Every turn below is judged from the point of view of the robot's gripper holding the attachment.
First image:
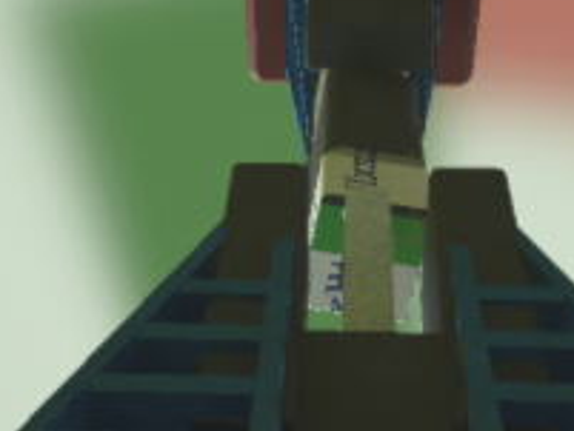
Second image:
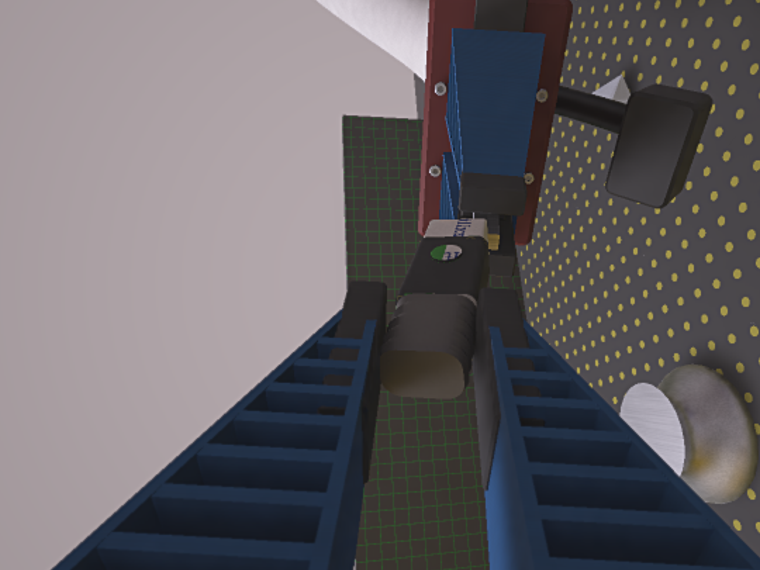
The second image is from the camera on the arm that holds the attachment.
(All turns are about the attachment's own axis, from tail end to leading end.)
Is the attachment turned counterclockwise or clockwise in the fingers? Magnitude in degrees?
10 degrees counterclockwise

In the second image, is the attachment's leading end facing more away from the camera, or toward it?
away

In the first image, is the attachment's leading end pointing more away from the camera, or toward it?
toward
